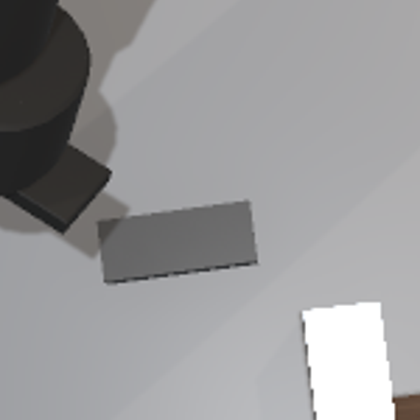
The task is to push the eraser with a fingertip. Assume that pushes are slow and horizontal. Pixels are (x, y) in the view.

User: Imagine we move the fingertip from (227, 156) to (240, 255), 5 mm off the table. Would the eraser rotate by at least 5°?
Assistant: Yes.
